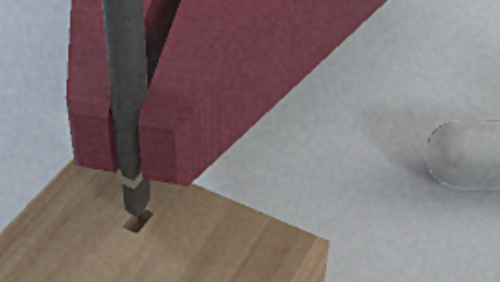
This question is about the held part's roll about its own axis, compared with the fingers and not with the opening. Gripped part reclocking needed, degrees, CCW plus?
+16°
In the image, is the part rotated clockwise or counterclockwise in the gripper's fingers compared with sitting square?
clockwise
